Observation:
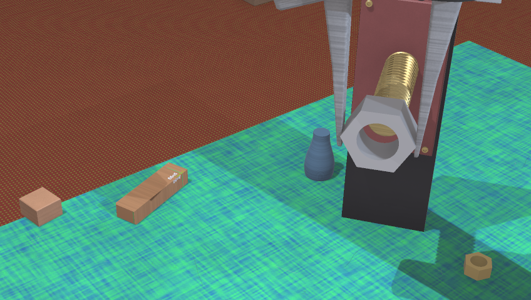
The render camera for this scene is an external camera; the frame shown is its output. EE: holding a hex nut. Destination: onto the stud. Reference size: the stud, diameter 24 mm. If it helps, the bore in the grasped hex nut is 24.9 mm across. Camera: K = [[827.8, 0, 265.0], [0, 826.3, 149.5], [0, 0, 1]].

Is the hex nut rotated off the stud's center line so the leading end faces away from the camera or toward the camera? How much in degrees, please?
0°
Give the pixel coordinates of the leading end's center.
(382,125)
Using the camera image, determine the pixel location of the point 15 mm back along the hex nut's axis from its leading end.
(379,137)
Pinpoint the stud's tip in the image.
(385,120)
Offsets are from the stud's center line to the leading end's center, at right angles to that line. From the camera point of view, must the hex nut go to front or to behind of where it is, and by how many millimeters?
To behind, 5 mm
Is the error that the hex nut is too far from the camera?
No
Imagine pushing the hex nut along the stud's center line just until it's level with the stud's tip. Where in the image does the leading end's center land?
(386,113)
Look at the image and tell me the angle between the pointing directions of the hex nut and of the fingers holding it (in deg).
89
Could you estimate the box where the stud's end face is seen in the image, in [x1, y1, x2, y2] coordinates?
[367, 105, 403, 135]
